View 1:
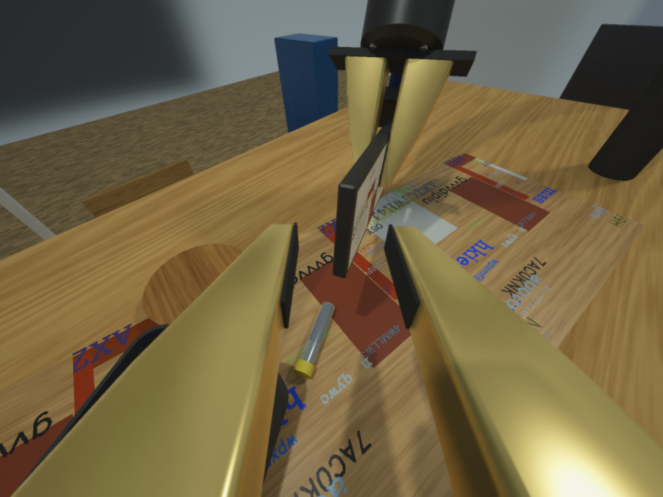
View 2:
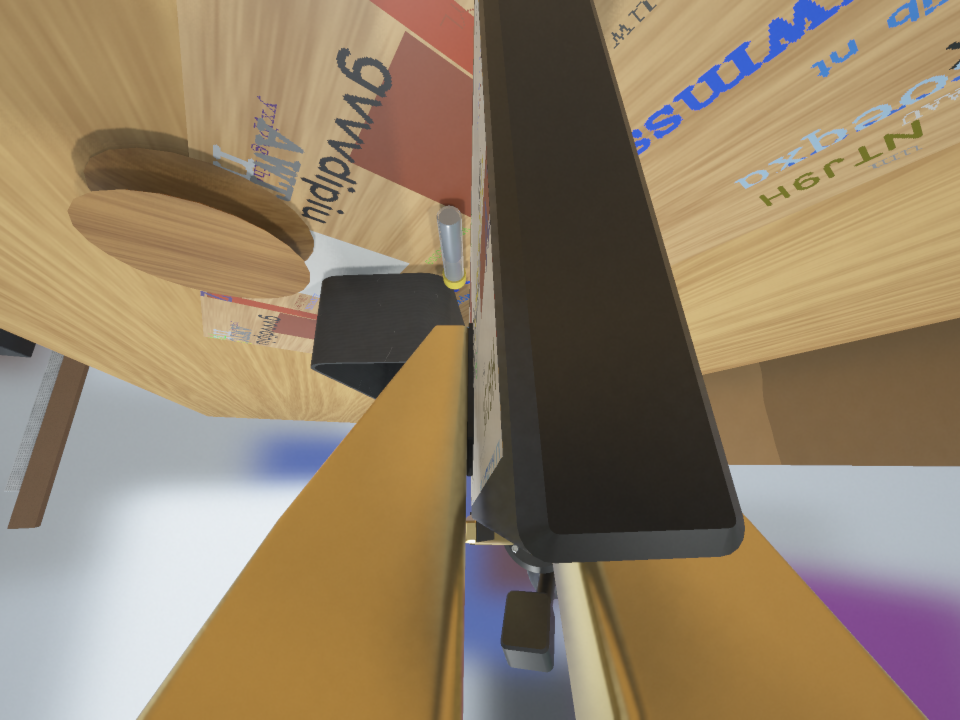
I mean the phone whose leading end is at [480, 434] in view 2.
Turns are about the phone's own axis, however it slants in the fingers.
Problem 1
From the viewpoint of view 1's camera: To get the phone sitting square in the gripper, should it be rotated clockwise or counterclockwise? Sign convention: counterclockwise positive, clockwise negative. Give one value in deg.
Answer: 1.7
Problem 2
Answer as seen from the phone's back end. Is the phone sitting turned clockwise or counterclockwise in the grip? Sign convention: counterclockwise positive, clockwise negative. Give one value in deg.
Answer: 1.7
